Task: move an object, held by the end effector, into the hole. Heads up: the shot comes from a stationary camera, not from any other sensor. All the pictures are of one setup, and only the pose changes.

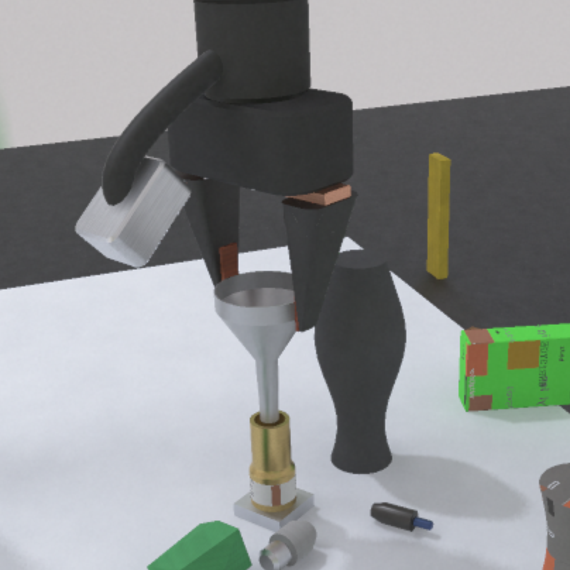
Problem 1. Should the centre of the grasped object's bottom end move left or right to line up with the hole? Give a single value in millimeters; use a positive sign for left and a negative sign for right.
0.0

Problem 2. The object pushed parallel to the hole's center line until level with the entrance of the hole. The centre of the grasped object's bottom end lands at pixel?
[269, 419]

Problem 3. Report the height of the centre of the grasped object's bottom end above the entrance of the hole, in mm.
0.2 mm

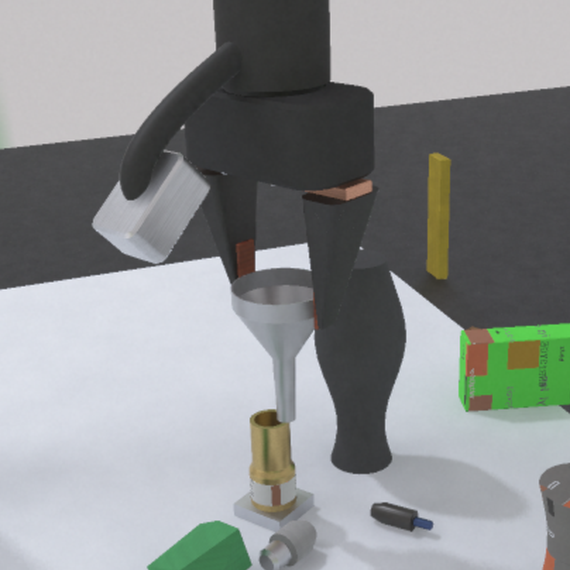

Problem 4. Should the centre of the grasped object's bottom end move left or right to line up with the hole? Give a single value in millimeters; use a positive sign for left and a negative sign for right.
+9.4

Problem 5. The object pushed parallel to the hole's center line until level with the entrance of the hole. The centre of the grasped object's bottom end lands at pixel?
[286, 425]

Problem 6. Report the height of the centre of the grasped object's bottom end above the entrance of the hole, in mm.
4.7 mm

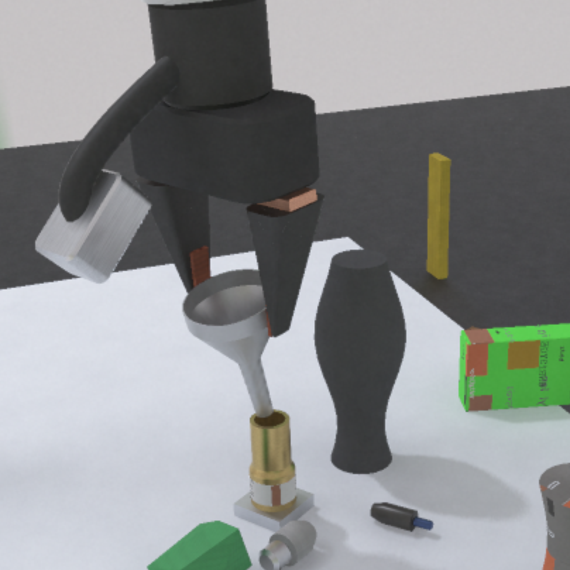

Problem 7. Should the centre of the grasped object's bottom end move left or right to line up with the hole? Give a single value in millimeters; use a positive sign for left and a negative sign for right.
-2.6

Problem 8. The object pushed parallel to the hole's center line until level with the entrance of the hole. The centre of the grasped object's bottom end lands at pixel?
[264, 416]

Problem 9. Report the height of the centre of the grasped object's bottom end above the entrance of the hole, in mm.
3.1 mm

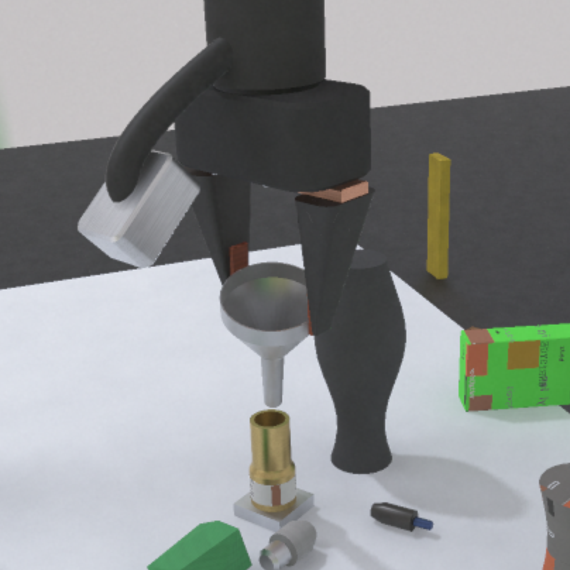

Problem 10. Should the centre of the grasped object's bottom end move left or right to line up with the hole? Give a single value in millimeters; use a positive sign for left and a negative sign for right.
+2.4

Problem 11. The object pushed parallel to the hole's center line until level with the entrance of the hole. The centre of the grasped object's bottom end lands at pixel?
[274, 420]

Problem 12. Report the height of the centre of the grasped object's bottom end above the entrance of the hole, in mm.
12.5 mm

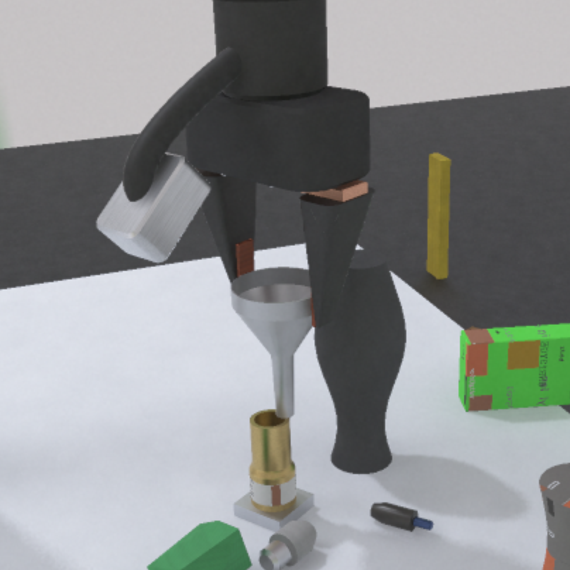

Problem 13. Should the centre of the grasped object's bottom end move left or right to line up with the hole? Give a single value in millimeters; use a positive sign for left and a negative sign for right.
+8.7

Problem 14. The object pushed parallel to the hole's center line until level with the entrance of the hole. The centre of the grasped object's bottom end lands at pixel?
[285, 414]

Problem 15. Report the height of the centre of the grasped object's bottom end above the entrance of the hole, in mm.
0.1 mm

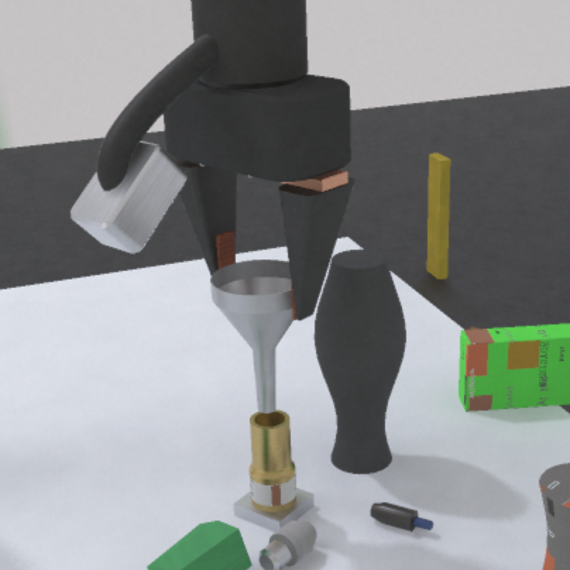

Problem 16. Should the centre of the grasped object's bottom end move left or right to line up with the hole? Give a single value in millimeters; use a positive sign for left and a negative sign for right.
-1.2

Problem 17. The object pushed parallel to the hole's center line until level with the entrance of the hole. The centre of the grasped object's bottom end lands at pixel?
[267, 420]

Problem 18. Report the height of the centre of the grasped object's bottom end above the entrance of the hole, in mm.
7.4 mm

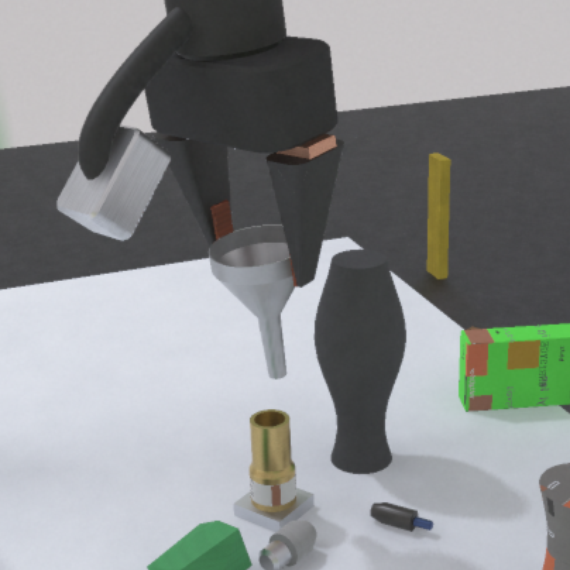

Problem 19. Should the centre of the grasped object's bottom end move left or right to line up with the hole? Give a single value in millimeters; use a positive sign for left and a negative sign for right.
+5.7

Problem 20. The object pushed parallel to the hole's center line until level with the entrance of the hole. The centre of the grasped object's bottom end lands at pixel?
[279, 414]

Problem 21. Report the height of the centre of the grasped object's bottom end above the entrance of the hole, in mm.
25.0 mm
